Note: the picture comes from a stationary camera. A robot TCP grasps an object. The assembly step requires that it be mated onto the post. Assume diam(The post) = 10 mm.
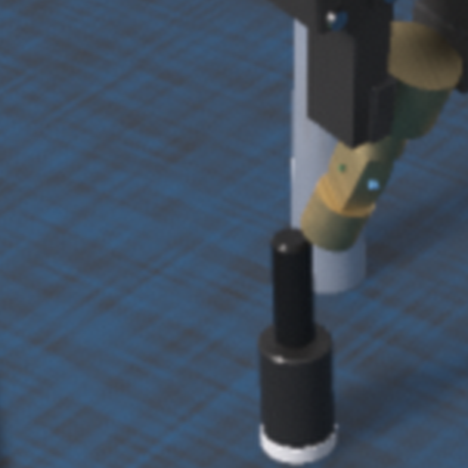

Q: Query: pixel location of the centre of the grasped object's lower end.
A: [328, 229]
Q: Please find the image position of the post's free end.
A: [291, 236]
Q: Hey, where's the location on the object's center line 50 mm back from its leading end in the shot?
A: [403, 83]
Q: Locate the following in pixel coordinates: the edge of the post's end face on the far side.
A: [291, 227]
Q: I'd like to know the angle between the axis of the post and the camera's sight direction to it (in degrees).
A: 56 degrees
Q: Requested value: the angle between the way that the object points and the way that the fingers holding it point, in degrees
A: 17 degrees
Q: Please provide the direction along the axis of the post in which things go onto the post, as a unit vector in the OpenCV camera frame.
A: [0.05, 0.82, 0.56]
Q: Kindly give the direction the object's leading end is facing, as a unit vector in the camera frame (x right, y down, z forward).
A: [-0.29, 0.64, 0.71]
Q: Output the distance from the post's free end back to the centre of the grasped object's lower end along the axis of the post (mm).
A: 3 mm
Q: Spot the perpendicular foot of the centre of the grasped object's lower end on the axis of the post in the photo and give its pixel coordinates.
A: [290, 226]
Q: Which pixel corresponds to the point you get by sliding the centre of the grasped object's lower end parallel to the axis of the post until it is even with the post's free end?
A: [328, 240]
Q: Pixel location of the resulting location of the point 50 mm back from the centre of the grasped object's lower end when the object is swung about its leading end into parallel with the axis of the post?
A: [323, 43]
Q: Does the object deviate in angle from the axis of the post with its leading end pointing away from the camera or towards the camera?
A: Away
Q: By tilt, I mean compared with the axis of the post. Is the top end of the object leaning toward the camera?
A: Yes
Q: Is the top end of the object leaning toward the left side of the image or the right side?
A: Right side
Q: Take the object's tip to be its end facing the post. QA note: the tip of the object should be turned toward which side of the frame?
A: Right
